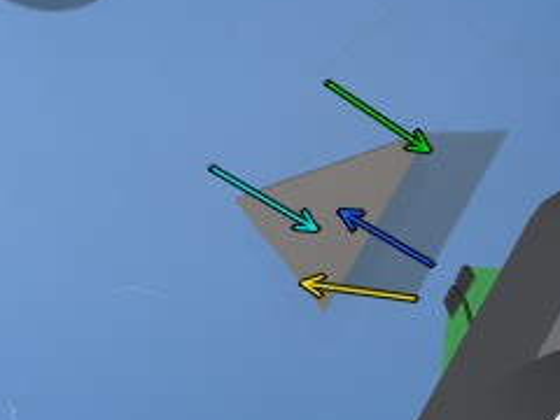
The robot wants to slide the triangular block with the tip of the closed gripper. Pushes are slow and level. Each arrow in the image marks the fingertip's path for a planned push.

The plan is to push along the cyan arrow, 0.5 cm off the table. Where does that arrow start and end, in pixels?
From (212, 168) to (315, 228)

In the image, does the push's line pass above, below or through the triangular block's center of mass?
Below it

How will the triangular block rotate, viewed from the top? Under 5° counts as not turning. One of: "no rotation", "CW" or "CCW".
CCW
